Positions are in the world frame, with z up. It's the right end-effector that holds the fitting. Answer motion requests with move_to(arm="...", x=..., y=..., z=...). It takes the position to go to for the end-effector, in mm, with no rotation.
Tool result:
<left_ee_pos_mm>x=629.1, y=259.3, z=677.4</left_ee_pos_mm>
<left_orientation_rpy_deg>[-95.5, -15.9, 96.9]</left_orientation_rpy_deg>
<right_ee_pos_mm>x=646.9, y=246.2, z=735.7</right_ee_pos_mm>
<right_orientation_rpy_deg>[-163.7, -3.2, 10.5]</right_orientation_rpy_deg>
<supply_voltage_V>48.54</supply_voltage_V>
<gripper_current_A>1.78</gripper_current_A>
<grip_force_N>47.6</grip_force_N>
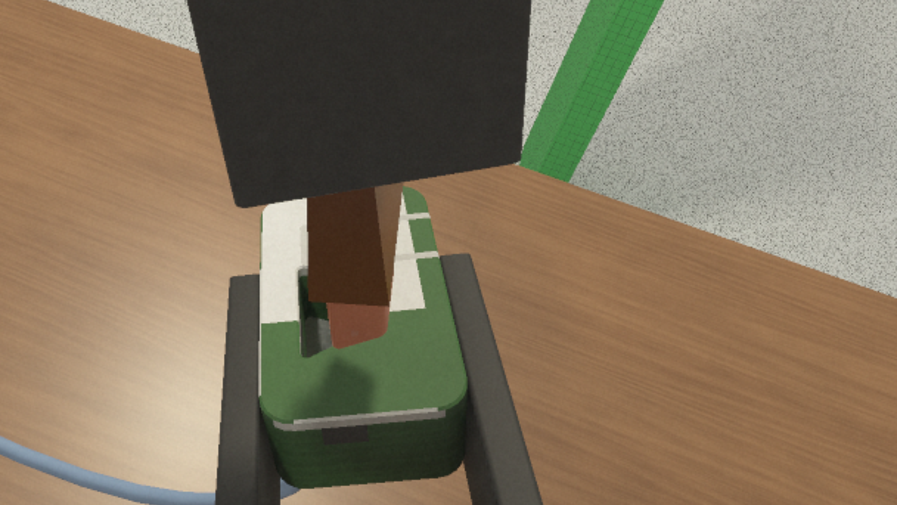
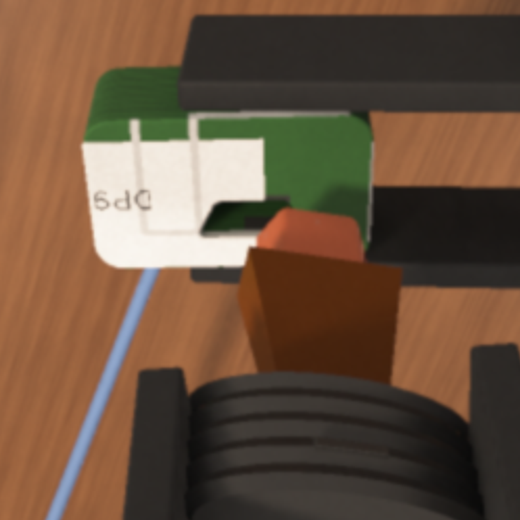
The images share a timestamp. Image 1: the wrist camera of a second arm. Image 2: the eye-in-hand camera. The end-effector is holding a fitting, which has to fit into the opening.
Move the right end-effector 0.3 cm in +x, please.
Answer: move_to(arm="right", x=649.9, y=246.2, z=735.7)
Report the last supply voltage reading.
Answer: 48.54 V
